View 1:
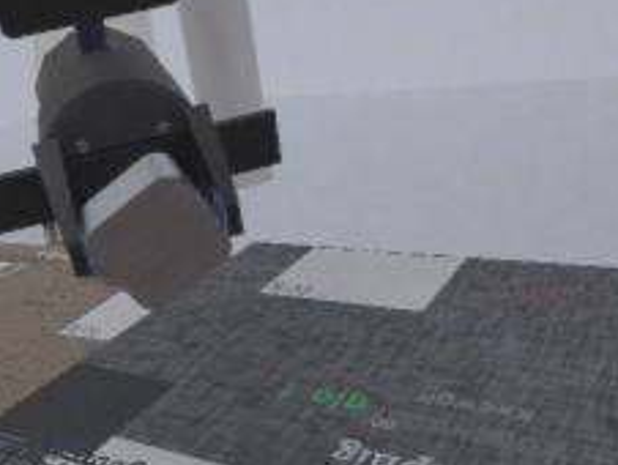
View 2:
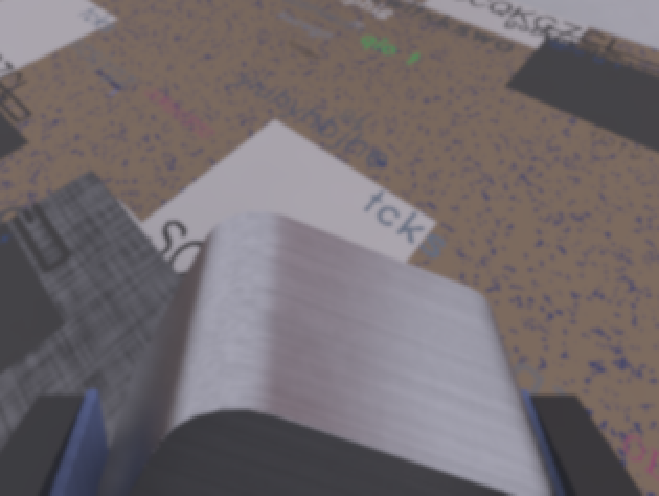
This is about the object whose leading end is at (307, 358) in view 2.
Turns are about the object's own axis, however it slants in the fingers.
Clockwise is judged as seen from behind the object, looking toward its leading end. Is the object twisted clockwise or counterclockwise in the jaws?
clockwise

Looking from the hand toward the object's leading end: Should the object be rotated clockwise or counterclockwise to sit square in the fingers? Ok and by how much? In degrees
26 degrees counterclockwise

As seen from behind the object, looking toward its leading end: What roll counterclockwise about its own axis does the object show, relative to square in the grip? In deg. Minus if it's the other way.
-26
